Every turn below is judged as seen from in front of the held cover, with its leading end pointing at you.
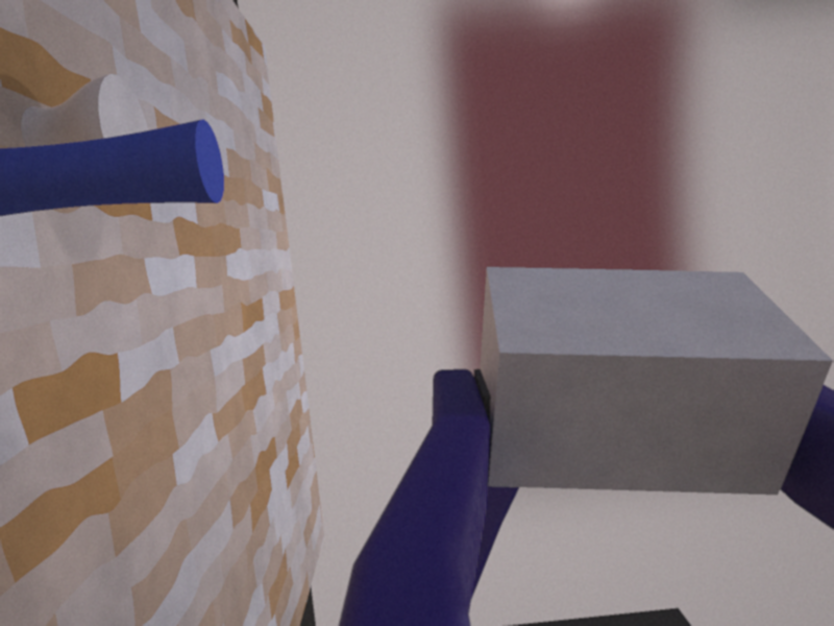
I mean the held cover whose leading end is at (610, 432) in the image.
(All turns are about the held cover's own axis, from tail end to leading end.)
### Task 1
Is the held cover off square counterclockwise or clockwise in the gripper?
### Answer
counterclockwise
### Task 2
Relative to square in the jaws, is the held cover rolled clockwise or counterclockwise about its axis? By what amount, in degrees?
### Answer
counterclockwise, 5°
